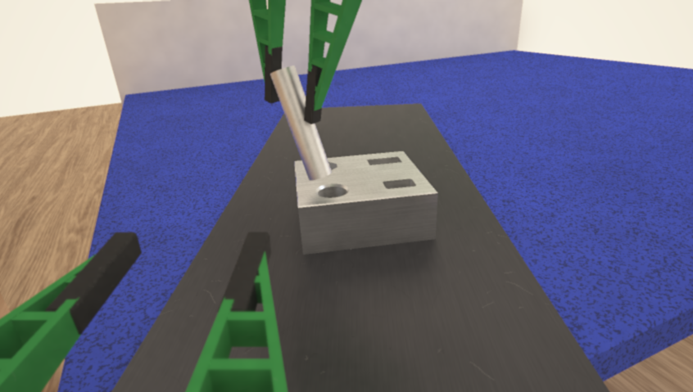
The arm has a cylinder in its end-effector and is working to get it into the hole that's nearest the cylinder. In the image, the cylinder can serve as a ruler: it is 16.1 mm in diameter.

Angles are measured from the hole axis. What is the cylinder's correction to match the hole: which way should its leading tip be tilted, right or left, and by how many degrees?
Left, 15 degrees

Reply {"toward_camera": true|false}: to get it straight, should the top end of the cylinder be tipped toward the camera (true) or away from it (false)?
{"toward_camera": true}

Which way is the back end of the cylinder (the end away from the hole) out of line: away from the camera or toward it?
Away from the camera

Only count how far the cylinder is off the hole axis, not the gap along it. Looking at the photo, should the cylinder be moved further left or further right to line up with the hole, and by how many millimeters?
Further right, 7.1 mm
